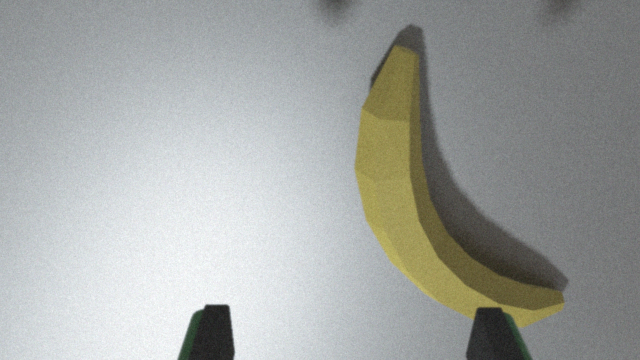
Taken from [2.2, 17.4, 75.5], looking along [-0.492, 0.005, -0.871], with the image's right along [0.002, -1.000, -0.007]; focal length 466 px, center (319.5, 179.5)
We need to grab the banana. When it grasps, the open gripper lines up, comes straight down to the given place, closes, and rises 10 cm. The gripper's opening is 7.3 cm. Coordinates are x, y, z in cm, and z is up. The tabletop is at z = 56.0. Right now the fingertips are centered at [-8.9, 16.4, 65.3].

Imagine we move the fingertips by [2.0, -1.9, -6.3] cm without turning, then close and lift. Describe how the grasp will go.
The fingers miss it, and close on air.
